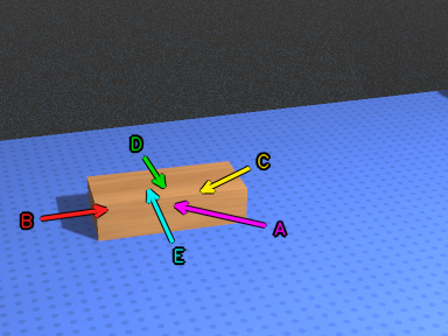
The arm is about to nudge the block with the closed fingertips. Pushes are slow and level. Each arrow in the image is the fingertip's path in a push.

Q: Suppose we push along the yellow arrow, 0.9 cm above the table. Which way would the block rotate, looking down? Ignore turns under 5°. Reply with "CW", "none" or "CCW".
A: CW
